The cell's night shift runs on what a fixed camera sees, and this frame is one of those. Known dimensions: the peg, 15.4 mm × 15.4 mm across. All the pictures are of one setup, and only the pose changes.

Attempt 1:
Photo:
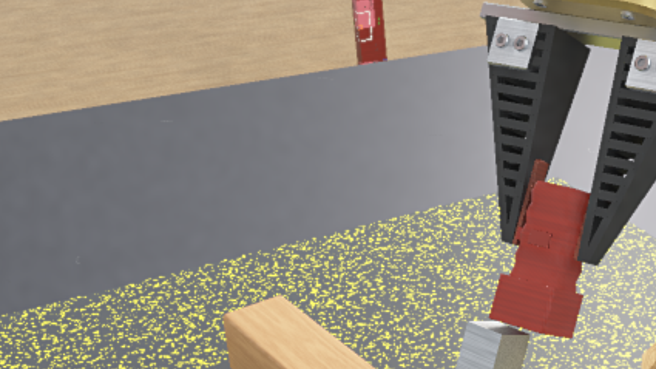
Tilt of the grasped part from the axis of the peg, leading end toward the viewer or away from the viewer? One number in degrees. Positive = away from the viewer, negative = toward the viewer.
-8
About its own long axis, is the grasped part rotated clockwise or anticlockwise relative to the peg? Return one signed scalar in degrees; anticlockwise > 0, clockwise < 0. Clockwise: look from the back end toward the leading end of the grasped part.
7
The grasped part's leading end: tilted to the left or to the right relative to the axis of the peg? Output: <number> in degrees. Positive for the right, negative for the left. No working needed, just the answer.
-1
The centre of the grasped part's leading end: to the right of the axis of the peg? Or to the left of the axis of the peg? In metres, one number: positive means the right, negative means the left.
0.0103

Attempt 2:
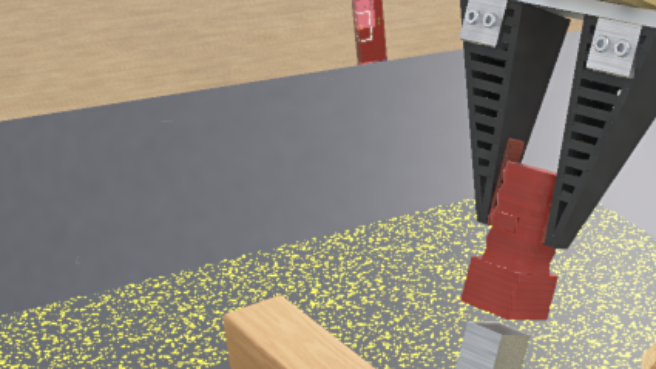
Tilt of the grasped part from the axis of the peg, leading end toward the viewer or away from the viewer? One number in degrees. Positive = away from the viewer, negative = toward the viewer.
0
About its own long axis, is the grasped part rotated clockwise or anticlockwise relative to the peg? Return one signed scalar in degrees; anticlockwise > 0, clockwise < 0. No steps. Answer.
0
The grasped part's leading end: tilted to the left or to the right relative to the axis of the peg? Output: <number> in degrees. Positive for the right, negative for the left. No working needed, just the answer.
0
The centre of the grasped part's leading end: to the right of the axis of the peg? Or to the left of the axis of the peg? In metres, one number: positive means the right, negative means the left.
0.0000
